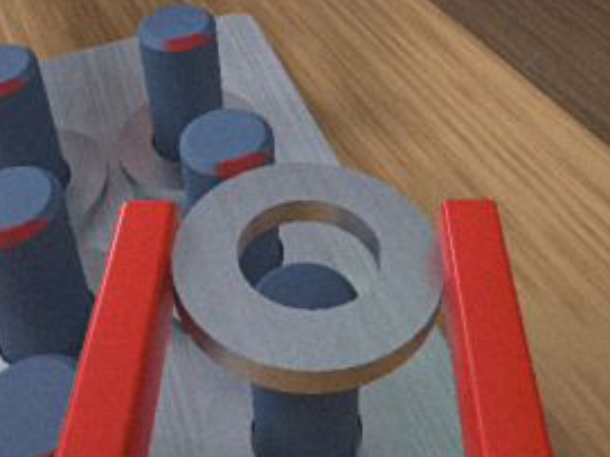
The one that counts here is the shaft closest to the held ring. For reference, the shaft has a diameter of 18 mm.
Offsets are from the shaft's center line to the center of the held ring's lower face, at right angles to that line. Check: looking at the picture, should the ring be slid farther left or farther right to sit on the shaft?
Farther left
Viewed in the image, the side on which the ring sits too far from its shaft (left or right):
Right
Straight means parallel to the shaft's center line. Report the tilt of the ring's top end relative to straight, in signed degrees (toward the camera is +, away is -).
-7.0°
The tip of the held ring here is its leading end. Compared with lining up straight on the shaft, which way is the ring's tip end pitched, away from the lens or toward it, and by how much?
Toward the lens, 7.0°
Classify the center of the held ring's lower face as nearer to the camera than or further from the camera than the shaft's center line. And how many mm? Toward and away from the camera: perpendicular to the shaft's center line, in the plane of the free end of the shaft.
Nearer, 4 mm
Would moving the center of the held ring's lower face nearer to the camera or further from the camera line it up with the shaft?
Further
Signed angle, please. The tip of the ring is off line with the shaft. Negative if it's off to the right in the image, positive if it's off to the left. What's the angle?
4.2°
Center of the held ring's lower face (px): (307, 273)
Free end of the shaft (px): (303, 305)
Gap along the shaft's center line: 13 mm
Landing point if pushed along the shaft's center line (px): (309, 329)
